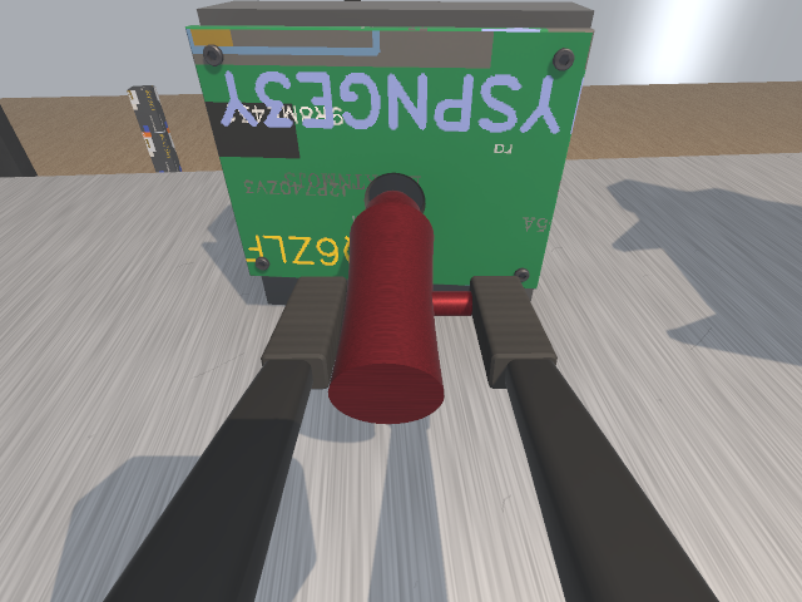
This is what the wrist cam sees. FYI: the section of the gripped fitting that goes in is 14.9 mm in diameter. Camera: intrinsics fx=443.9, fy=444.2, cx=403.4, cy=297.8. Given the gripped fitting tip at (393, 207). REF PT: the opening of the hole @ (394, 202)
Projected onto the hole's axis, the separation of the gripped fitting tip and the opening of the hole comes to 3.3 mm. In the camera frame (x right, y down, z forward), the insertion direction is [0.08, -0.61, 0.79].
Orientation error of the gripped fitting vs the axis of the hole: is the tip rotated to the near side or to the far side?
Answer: near side

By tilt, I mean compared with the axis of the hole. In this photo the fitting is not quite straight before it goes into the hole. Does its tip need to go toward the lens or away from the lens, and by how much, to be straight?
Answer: Away from the lens, 8°

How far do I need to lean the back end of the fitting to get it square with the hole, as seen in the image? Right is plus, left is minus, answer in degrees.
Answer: -6°

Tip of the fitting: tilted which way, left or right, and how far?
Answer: 6° to the left
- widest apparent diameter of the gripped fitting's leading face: 40 px
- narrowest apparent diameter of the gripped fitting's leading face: 33 px
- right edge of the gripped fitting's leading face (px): (412, 211)
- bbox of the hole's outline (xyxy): [367, 175, 422, 227]
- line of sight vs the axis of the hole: 26 deg
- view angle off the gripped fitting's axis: 36 deg
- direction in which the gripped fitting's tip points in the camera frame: [0.00, -0.73, 0.68]
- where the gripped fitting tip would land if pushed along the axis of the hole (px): (394, 202)
